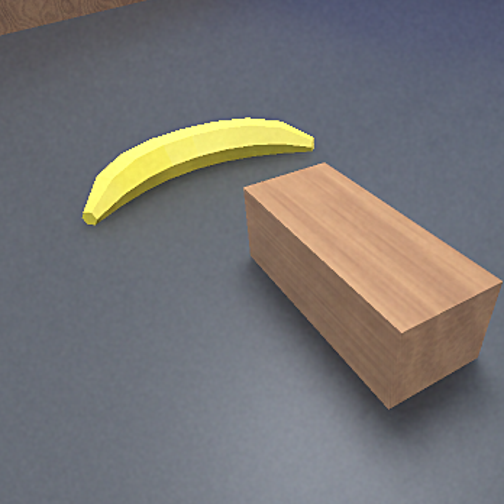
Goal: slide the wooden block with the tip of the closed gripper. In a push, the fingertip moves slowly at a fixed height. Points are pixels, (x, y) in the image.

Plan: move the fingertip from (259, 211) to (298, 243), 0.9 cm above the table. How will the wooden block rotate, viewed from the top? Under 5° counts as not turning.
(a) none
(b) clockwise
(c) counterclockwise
a
